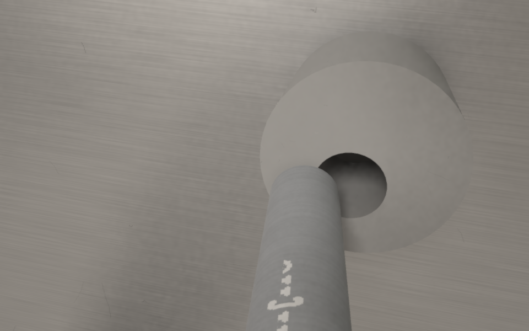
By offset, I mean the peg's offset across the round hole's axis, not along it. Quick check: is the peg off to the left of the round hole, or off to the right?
It's off to the left.

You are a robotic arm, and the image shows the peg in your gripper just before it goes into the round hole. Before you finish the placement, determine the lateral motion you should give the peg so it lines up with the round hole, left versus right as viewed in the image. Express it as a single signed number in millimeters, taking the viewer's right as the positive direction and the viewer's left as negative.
+15.0 mm

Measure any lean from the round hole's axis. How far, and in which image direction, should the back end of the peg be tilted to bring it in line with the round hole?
6.7° to the left

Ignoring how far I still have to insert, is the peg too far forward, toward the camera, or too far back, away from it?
It's too far back.

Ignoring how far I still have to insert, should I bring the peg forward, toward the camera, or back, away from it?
I should bring it forward.
